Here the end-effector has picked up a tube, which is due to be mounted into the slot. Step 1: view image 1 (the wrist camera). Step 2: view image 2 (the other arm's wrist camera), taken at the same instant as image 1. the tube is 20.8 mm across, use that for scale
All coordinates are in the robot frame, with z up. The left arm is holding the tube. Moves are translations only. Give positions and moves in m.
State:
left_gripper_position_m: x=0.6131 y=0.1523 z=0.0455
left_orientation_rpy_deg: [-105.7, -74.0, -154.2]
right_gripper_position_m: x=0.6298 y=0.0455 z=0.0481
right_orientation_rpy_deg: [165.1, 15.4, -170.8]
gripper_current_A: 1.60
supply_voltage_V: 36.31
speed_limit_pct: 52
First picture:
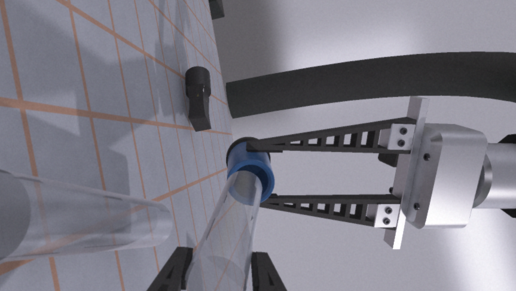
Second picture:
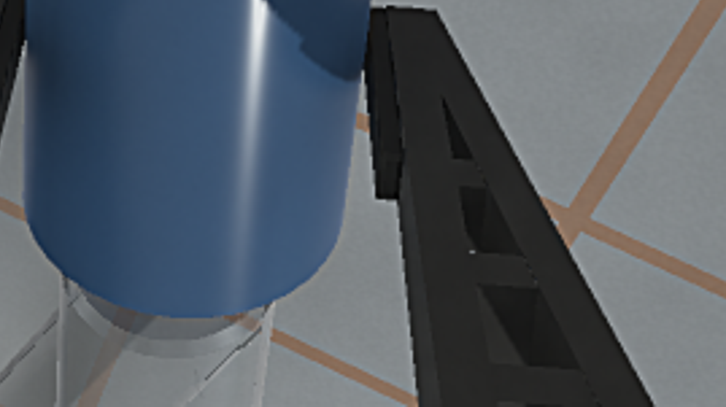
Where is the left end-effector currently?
x=0.6131 y=0.1523 z=0.0455
